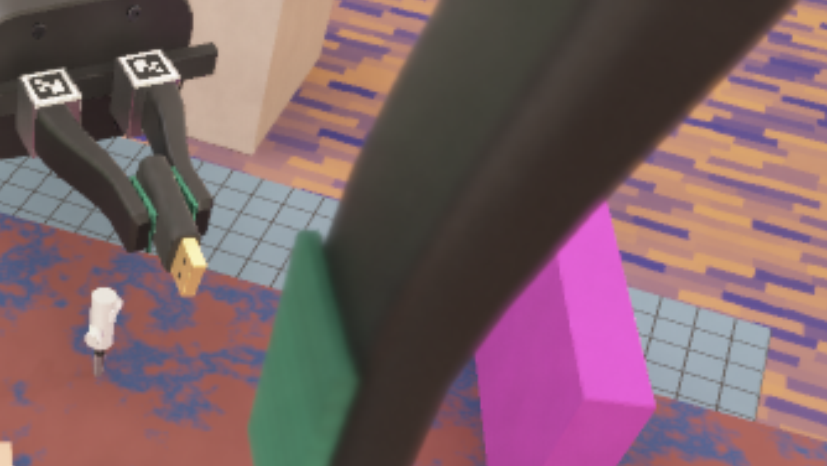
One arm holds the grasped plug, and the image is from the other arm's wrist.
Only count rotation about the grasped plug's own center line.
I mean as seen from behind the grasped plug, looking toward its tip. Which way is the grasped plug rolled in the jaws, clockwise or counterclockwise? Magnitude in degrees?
9° counterclockwise
